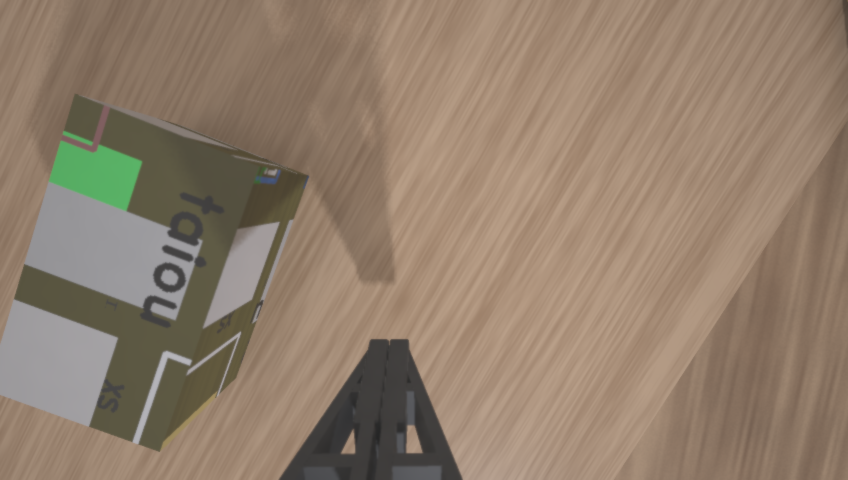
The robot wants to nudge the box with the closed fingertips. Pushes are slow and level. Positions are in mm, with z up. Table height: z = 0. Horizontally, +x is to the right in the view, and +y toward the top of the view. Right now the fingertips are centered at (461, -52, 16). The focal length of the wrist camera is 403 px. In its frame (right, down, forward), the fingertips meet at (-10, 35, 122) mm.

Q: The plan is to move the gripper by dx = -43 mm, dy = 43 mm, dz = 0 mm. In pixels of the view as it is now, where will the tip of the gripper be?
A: (241, 211)

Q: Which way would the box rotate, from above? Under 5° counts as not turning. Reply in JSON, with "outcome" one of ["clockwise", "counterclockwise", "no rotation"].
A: {"outcome": "counterclockwise"}
